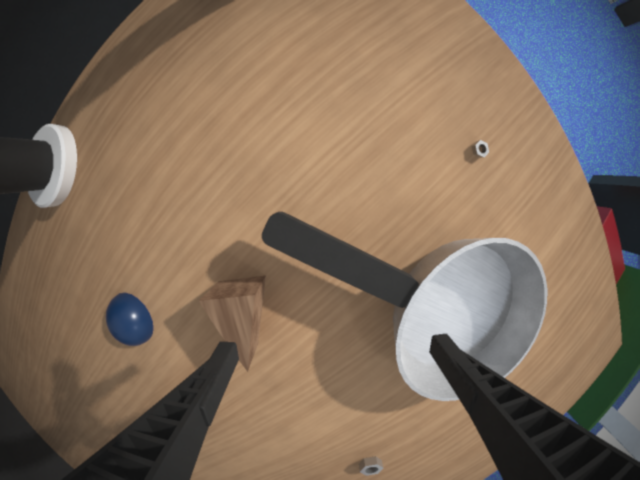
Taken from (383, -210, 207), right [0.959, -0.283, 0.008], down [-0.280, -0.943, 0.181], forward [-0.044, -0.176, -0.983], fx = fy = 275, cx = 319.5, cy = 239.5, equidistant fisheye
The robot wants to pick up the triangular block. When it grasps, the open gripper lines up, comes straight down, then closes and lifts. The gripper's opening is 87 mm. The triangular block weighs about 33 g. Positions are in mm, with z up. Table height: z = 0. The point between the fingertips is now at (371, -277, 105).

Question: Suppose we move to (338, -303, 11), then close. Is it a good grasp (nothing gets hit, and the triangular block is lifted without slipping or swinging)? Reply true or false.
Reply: false

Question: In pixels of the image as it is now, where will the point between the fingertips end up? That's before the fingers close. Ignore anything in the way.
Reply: (297, 321)

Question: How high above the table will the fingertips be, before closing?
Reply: 11 mm

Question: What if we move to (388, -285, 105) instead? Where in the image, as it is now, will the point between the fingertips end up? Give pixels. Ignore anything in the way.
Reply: (376, 354)

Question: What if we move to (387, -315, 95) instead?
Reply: (381, 387)

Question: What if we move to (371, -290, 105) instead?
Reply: (342, 373)

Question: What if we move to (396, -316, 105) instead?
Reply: (403, 395)

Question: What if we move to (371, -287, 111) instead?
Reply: (342, 375)

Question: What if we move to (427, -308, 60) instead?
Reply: (428, 323)

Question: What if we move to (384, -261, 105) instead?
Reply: (355, 312)

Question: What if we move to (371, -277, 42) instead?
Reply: (329, 297)
